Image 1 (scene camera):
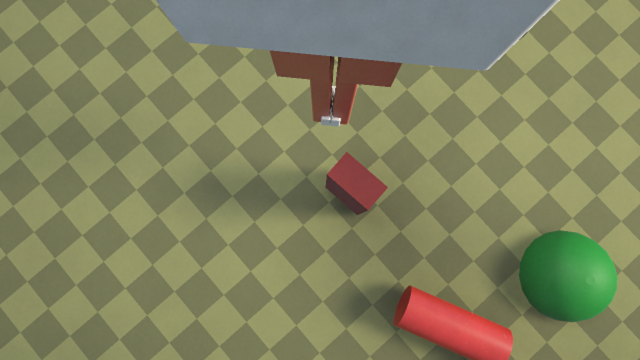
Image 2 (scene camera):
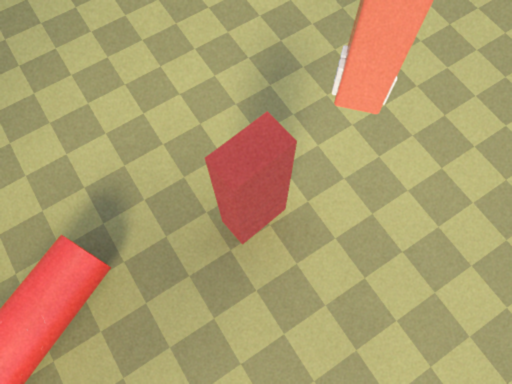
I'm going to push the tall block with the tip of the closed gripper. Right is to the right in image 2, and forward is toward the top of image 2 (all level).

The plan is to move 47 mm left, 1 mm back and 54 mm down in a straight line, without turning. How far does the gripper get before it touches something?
About 36 mm
